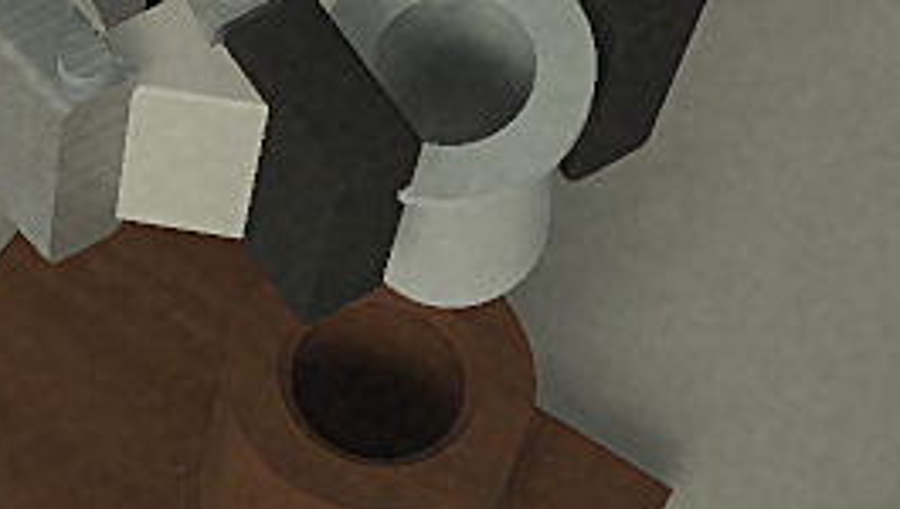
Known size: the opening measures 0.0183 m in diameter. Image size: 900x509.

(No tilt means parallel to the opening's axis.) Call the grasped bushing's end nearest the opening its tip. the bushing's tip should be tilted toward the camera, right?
yes

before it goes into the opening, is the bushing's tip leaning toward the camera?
no

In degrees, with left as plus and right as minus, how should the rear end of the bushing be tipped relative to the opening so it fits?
-7°

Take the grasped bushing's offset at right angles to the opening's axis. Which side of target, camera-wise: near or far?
Far.

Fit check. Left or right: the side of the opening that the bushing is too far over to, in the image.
Right

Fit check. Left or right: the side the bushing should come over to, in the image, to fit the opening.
Left

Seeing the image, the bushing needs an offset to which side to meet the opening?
The left
